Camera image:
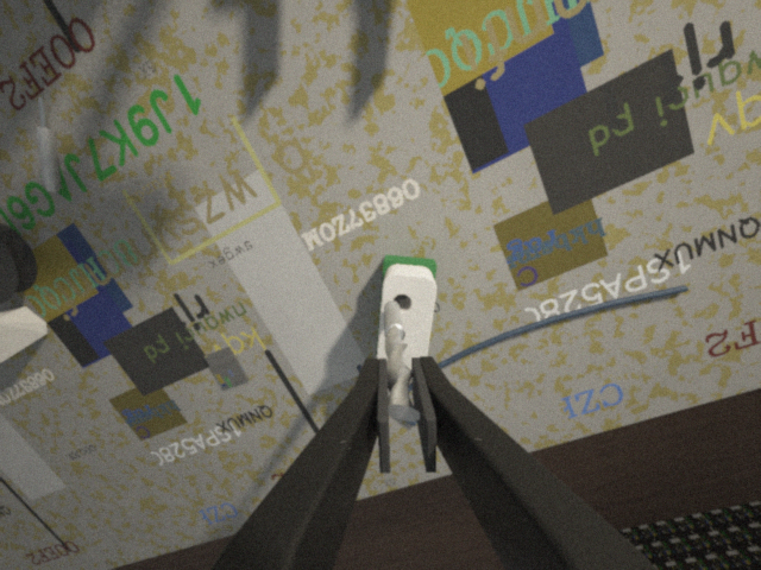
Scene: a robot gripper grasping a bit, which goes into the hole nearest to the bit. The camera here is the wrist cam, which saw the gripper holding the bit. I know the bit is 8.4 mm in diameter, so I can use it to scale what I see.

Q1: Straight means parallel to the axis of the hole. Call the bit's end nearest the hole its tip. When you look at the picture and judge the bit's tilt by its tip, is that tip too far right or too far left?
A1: The tip is too far left.
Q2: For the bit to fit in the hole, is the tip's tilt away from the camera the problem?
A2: Yes
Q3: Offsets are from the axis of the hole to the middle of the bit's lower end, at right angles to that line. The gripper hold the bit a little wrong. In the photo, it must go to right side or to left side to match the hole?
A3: Right side
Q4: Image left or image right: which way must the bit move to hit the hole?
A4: Image right
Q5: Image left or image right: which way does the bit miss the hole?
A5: Image left
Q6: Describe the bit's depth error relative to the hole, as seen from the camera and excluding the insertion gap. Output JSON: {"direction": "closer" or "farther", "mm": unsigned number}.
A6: {"direction": "farther", "mm": 1.1}
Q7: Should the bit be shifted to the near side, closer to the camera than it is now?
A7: Yes
